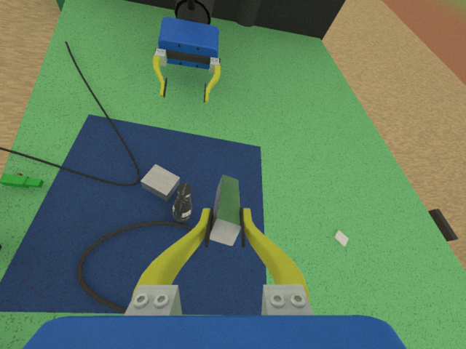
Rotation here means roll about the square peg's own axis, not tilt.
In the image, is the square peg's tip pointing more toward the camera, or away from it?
Away

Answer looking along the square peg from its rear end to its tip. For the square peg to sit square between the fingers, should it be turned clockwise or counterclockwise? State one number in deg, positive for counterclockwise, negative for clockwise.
21
